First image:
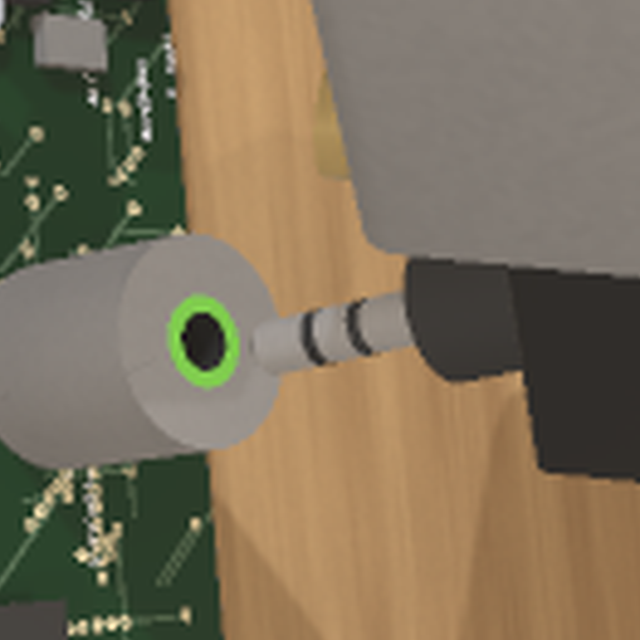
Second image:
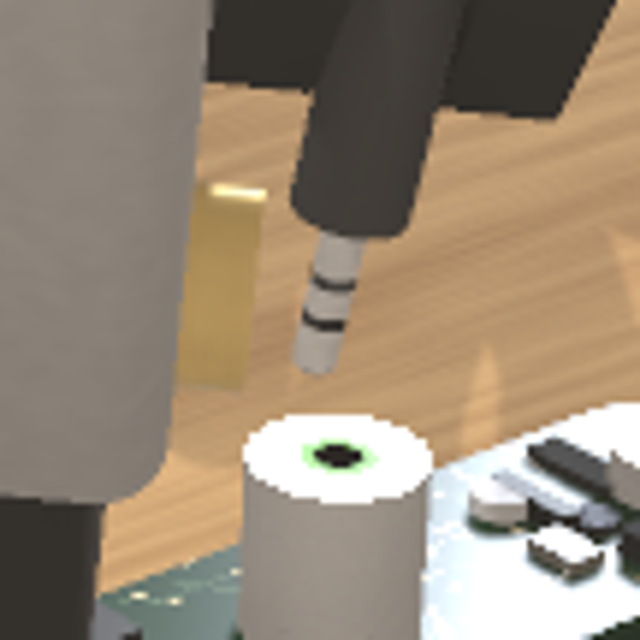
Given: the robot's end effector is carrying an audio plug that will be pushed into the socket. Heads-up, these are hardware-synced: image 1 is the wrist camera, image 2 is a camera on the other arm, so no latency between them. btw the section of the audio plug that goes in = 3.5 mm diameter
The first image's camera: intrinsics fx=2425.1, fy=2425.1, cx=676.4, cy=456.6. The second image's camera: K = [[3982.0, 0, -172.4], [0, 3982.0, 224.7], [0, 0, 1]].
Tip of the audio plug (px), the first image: x=263, y=350
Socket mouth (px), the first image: x=203, y=341
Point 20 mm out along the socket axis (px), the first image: x=426, y=302
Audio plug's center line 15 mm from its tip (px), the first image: x=460, y=306
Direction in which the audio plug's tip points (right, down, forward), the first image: [-0.88, 0.16, 0.46]
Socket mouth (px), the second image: x=338, y=456
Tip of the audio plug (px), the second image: x=312, y=366
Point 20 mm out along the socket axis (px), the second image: x=350, y=221
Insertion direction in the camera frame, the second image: [0.00, 0.91, 0.41]
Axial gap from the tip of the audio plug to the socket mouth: 7.5 mm
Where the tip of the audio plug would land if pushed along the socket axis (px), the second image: x=308, y=452
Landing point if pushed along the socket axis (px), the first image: x=184, y=363

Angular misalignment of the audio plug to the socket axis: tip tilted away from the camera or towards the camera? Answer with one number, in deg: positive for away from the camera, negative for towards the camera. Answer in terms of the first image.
-10

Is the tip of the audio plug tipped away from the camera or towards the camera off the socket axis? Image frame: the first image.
Towards

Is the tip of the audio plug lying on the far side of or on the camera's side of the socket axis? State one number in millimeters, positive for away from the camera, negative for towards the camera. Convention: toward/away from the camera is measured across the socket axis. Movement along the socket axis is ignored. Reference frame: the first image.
-2.0

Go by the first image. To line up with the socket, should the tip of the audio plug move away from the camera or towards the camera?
Away

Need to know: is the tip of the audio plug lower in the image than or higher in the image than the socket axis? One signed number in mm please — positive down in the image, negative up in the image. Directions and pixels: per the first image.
1.2

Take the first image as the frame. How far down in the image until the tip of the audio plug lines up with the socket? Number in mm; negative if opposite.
-1.2

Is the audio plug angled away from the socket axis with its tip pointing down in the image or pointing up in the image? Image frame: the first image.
Down

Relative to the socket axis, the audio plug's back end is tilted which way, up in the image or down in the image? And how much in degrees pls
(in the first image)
Up, 3°
